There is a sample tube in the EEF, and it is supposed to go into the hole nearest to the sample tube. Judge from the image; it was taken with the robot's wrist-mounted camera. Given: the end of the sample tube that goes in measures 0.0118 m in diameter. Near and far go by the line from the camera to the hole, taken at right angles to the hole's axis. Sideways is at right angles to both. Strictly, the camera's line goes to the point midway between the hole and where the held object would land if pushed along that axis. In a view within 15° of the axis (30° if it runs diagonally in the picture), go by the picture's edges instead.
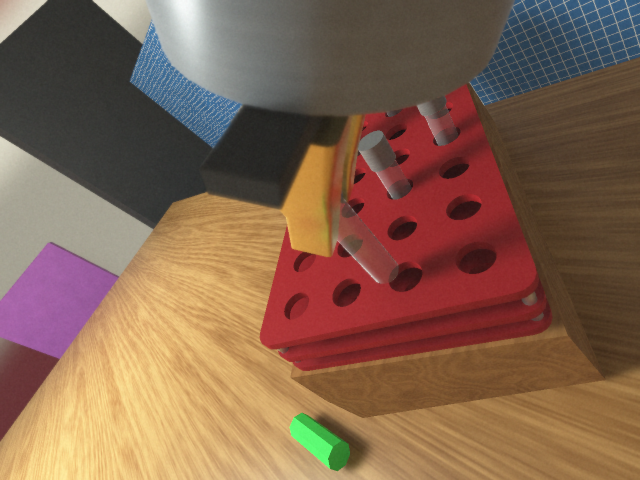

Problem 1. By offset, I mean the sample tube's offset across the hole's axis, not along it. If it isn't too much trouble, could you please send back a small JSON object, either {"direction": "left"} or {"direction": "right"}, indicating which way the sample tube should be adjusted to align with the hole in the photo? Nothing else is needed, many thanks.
{"direction": "right"}
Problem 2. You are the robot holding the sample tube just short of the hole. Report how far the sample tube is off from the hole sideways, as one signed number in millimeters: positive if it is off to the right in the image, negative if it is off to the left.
-5.1 mm
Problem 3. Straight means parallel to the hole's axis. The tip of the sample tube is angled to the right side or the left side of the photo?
It is angled to the right side.
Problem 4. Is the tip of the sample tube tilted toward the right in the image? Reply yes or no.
yes
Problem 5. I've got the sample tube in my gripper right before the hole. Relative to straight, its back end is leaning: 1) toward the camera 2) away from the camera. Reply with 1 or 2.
1
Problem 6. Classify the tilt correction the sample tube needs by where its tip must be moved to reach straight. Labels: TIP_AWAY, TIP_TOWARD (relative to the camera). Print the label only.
TIP_TOWARD
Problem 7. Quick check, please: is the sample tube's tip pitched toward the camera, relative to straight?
No
